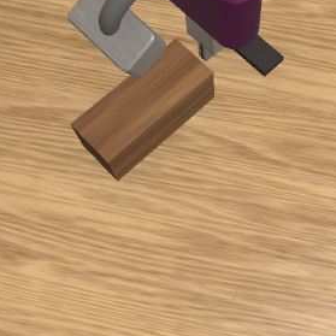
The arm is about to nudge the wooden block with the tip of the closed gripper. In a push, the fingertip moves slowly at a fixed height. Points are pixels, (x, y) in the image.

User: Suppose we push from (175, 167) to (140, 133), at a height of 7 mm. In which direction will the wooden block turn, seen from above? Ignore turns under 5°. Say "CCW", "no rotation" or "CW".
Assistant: CW
